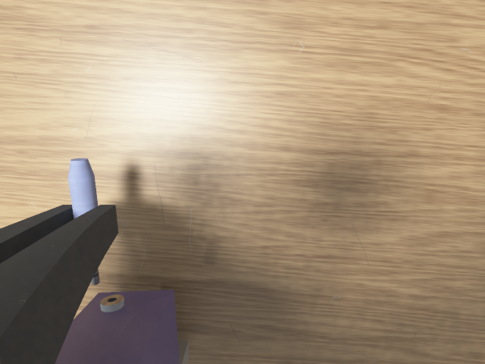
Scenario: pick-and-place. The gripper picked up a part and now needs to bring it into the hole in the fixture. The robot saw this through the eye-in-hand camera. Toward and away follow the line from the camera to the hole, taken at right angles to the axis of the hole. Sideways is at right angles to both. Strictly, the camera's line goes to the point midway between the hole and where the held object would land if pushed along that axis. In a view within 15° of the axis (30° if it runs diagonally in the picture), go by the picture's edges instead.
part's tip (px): (95, 283)
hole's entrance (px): (112, 299)
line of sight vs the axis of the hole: 65.1°
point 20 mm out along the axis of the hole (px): (107, 256)
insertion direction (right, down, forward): [0.04, 0.99, 0.13]
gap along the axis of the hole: 7.4 mm
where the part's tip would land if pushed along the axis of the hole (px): (97, 299)
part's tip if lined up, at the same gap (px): (110, 284)

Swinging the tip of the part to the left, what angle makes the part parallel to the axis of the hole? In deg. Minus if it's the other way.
0.8

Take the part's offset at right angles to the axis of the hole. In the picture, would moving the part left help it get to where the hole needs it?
No

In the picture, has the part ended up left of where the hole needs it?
Yes

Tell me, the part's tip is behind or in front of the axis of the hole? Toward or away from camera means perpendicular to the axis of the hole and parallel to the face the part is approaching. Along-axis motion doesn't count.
behind

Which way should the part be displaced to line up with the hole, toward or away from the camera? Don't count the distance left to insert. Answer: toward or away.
toward

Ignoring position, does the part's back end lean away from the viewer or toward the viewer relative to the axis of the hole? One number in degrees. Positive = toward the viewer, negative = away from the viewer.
7.4

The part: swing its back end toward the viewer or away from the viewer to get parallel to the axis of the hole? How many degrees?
7.4° away
